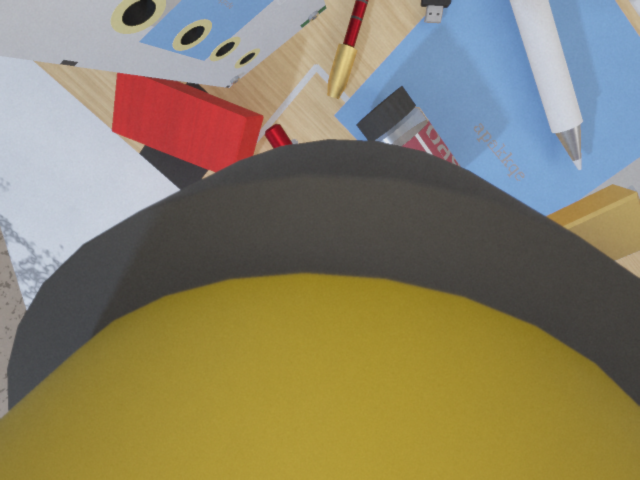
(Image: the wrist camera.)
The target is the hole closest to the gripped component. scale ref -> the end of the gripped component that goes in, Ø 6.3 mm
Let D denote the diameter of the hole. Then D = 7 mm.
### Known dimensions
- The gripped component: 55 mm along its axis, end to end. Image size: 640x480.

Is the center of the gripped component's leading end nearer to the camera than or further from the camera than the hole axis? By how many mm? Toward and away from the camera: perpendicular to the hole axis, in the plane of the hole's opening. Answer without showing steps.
0.4 mm further
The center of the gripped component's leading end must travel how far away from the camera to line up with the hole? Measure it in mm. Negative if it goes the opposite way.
-0.4
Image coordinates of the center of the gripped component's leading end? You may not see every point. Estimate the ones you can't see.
(270, 127)
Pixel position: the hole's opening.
(225, 49)
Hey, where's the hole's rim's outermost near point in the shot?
(222, 45)
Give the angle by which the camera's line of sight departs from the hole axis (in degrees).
72
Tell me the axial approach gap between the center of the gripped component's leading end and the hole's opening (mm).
25.6
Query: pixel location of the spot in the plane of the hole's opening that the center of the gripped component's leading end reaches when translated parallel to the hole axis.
(221, 52)
